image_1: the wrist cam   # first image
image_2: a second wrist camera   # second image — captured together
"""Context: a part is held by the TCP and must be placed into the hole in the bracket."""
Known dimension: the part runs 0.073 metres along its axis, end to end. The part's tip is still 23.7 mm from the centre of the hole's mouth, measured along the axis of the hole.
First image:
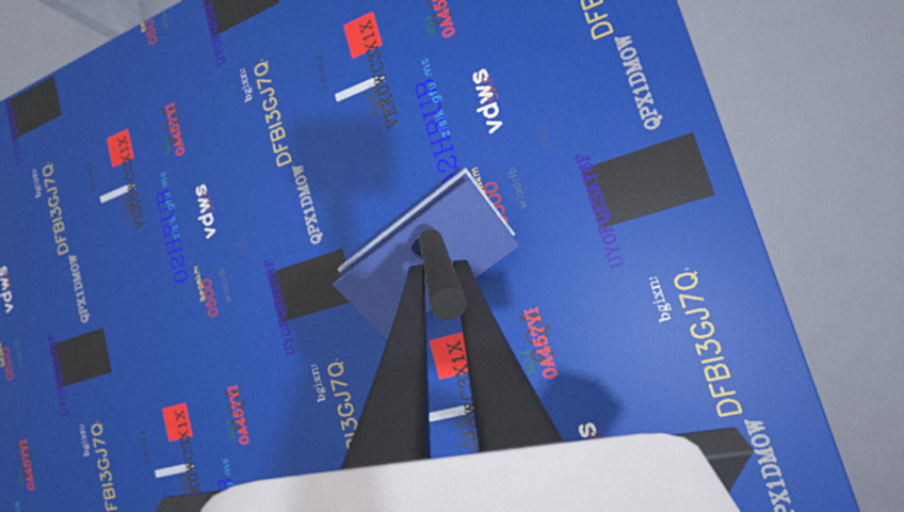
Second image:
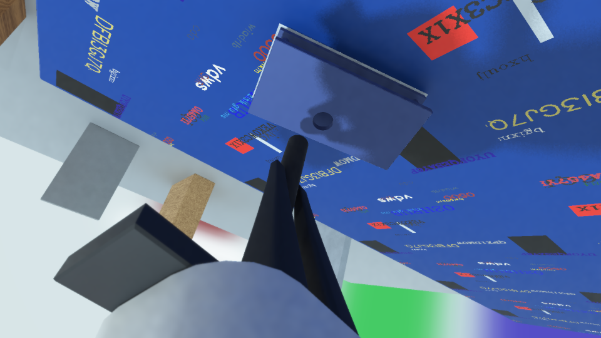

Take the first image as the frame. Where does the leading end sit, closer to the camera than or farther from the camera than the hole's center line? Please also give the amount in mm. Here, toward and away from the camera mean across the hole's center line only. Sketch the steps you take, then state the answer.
The first image: leading end at (430, 240), hole at (422, 248)
The second image: leading end at (298, 143), hole at (322, 121)
Let g be the gap along the axis, d the offset away from the first image's camera, and s the offset to the right in the first image
s ≈ 4.3 mm
In the first image it looks -4.5 mm out along the axis: 0.34 g + 0.94 d - 0.03 s = -4.5
In the second image it looks 13.7 mm out along the axis: 0.5 g - 0.4 d - 0.77 s = 13.7
Solving: g = 23.5 mm, d = -13.2 mm
=> Closer, 13.2 mm
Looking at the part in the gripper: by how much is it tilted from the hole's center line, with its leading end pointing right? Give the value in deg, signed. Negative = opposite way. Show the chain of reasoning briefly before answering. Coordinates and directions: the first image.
Leading end at (430, 240)
50 mm back along its center line: (441, 278)
If it were straight, that would be at (431, 281)
The difference has a component of 9.7 px right
At about 2.56 px/mm, that's 9.7 / 2.56 = 3.8 mm
Its tail end leans asin(3.8 / 50) = 4° that way, so its leading end points left
=> -4
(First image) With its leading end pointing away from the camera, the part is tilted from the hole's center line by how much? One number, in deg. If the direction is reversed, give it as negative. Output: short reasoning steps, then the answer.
Leading end at (430, 240)
50 mm back along its center line: (441, 278)
If it were straight, that would be at (431, 281)
The difference has a component of 2.9 px closer to the camera
At about 2.34 px/mm, that's 2.9 / 2.34 = 1.2 mm
Its tail end leans asin(1.2 / 50) = 1° that way, so its leading end points farther from the camera
=> 1
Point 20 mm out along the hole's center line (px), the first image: (422, 261)
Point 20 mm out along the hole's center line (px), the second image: (321, 138)
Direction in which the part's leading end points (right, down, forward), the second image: [0.14, -0.57, 0.81]
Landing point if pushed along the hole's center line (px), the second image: (301, 123)
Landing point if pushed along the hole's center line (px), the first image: (430, 227)
